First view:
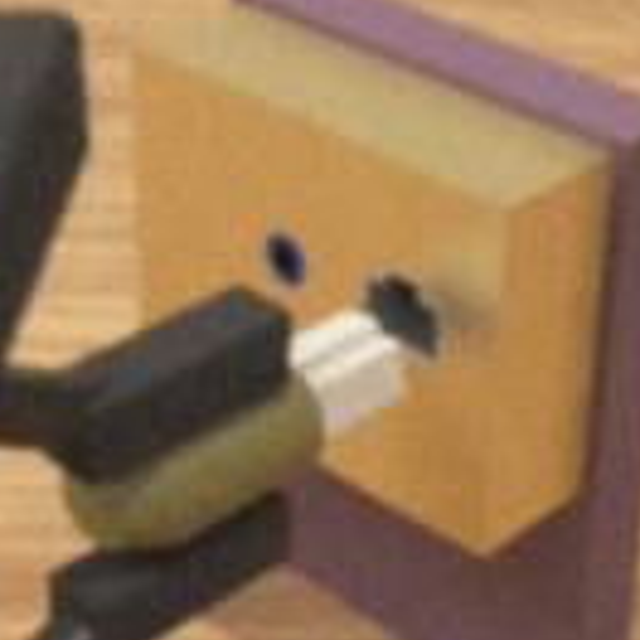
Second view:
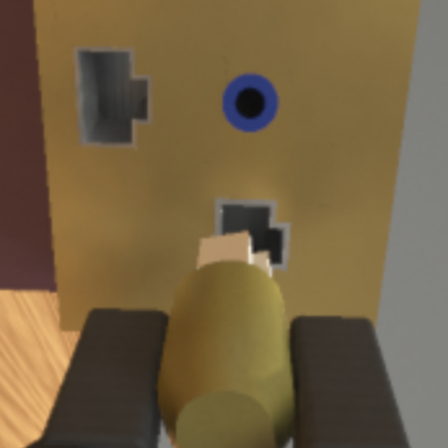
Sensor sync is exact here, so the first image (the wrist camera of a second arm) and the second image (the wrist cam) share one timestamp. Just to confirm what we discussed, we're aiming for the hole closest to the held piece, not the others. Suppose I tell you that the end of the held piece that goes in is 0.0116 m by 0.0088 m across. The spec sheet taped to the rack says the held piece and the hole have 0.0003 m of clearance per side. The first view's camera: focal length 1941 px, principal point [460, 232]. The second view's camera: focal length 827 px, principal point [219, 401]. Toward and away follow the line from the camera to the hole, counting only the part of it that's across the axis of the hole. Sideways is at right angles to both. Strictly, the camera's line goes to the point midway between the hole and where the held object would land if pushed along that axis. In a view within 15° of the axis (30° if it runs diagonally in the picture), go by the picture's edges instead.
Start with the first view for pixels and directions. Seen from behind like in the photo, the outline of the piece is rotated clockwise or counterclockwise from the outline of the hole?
counterclockwise
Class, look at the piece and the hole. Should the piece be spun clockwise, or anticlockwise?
clockwise
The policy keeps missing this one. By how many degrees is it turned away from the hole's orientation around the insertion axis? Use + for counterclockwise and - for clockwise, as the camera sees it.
11.3°
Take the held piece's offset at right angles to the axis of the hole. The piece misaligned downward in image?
Yes
